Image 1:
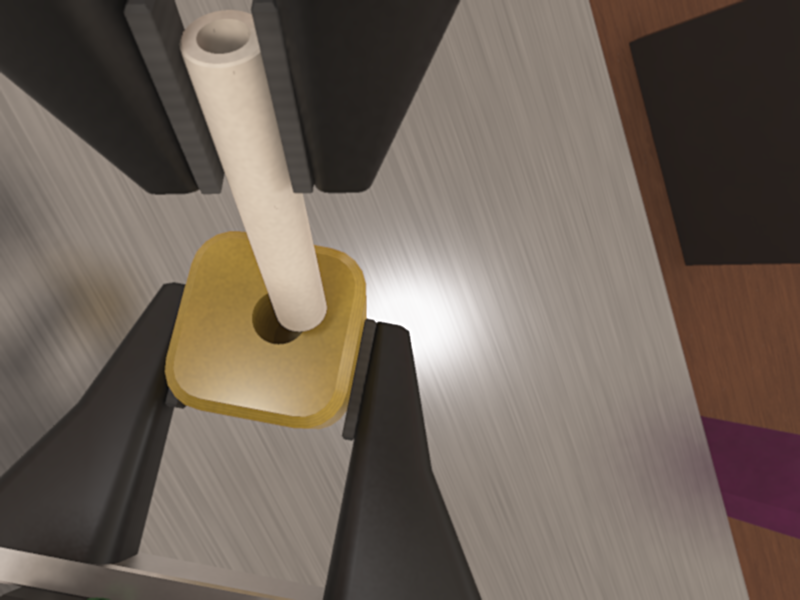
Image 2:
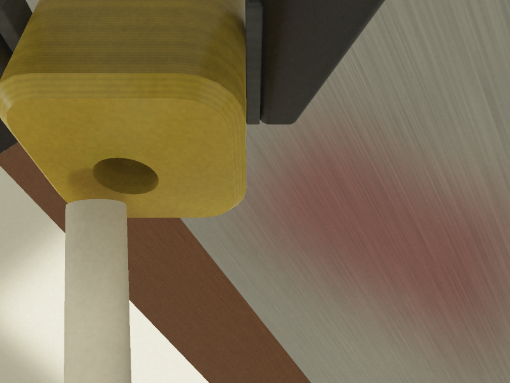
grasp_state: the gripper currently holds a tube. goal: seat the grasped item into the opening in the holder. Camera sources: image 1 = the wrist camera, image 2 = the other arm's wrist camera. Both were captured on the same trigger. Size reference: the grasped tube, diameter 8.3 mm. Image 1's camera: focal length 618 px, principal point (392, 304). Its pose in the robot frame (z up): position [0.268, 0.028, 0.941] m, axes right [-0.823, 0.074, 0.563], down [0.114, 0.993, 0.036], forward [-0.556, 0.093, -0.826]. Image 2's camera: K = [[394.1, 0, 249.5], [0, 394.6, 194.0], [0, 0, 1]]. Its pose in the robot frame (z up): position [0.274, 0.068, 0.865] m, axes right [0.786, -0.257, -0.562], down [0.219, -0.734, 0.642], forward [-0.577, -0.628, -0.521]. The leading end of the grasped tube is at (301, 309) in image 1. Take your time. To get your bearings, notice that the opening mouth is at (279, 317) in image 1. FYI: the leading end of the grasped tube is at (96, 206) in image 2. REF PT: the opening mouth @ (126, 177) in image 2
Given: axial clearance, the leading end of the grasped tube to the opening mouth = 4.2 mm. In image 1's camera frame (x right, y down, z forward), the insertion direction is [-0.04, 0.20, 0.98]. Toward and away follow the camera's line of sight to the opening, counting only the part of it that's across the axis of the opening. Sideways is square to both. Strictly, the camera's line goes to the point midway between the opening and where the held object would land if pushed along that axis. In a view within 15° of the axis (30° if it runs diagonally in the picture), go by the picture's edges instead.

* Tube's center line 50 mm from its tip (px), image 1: (227, 49)
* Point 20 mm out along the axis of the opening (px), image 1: (259, 291)
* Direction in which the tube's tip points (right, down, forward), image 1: [0.01, 0.50, 0.86]
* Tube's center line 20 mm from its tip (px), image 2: (98, 352)
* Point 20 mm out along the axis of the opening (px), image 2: (98, 313)
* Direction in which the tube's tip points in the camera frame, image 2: [-0.11, -0.96, 0.25]
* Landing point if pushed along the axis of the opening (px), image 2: (102, 182)
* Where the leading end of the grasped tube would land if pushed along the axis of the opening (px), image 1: (304, 313)

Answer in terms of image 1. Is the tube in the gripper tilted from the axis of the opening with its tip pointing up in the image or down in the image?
Down

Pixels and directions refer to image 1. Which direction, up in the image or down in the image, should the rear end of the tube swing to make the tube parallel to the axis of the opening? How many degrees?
Down, 18°

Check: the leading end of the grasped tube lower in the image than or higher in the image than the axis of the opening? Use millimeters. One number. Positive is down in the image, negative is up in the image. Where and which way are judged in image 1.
-0.6

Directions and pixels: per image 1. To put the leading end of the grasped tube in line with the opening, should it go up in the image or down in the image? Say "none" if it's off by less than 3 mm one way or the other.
none

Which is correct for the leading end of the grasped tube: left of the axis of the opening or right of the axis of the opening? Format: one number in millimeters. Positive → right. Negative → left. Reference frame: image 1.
4.1

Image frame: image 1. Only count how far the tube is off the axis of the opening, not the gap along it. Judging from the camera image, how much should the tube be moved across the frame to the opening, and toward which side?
4.1 mm toward the left

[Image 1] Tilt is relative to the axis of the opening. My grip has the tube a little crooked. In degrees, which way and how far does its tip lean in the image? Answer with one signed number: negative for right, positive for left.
-3°

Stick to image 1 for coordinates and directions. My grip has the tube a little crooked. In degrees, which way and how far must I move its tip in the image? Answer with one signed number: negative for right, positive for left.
3°
